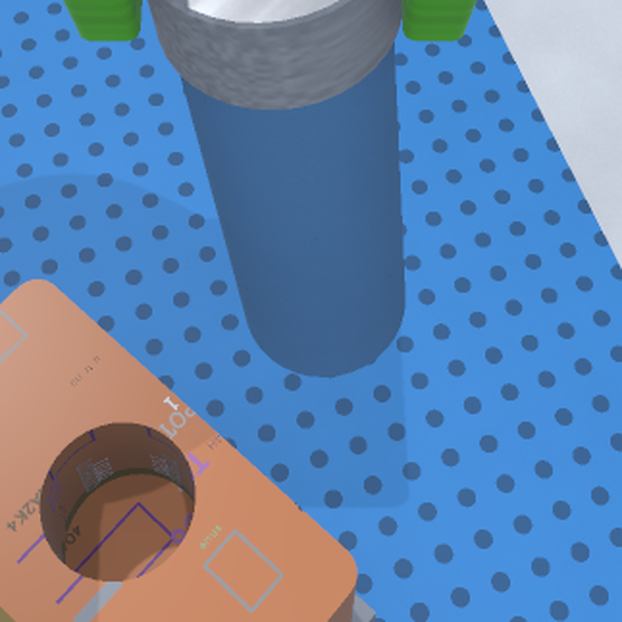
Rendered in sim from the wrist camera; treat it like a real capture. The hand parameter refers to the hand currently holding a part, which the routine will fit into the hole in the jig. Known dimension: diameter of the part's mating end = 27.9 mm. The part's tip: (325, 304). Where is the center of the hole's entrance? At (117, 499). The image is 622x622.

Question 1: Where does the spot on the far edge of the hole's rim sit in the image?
(109, 423)

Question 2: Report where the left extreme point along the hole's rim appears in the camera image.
(39, 514)

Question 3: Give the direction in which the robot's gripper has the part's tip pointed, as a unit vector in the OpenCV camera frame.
[0.08, 0.59, 0.80]

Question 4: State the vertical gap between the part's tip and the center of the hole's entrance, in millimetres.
39.2

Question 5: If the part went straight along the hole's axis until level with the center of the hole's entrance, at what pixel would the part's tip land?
(323, 383)

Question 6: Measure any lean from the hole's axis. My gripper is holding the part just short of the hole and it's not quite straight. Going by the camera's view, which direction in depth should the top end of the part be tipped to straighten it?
Toward the camera

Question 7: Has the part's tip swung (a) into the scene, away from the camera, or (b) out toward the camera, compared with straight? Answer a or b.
b

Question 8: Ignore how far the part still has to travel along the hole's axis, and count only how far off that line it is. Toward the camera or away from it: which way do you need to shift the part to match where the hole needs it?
Toward

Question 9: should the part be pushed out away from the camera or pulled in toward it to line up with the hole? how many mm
pulled in toward the camera, 14.8 mm

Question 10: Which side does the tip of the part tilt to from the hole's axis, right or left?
right

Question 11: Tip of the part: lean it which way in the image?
Left
